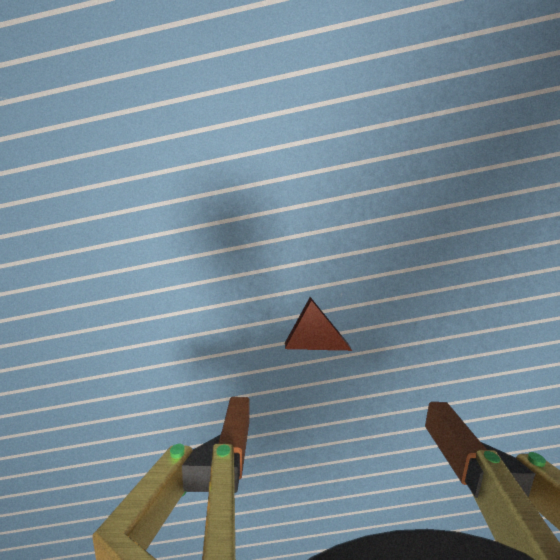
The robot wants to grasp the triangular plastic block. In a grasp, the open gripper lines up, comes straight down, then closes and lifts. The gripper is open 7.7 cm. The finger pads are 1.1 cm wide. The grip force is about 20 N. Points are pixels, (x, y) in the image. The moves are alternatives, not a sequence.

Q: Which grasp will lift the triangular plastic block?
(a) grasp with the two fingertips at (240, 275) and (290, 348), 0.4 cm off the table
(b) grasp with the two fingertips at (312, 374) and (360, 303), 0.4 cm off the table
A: (b)
